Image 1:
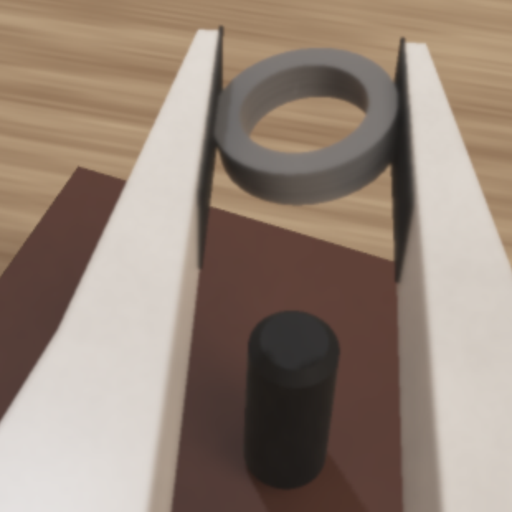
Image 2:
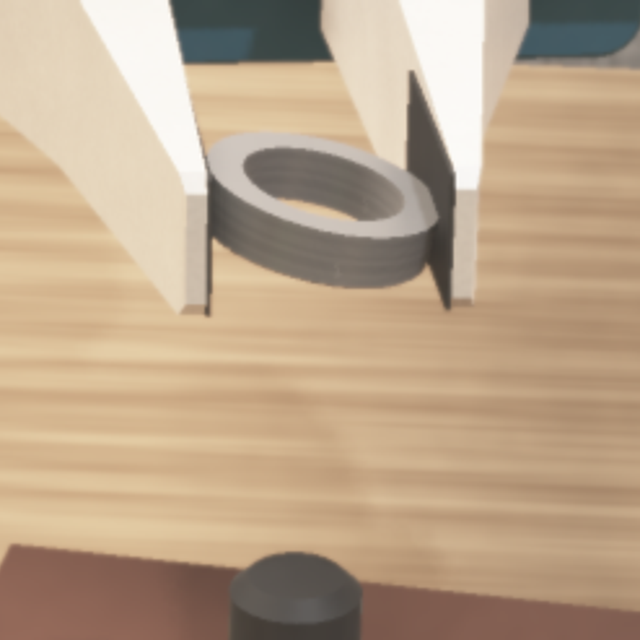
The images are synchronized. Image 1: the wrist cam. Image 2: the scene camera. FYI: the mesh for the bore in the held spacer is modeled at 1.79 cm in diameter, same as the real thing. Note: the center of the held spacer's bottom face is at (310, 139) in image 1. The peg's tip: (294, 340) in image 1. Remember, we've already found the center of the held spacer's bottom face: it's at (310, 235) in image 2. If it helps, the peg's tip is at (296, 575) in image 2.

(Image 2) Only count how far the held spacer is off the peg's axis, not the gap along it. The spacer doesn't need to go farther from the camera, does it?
Yes, it does.

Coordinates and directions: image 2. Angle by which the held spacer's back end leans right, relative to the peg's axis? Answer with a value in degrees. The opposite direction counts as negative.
+12

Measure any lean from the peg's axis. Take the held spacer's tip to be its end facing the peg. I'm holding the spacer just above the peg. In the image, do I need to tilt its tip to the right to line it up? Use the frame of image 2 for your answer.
Yes
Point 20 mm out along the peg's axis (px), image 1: (301, 260)
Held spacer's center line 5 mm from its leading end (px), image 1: (304, 113)
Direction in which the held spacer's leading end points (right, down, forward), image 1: [0.18, 0.77, 0.62]
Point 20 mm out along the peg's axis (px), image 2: (300, 416)
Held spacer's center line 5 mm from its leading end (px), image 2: (321, 193)
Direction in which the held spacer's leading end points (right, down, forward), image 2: [-0.24, 0.84, 0.48]
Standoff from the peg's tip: 42.9 mm
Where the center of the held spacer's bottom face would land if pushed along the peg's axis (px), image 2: (301, 586)
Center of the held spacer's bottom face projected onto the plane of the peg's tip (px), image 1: (293, 327)
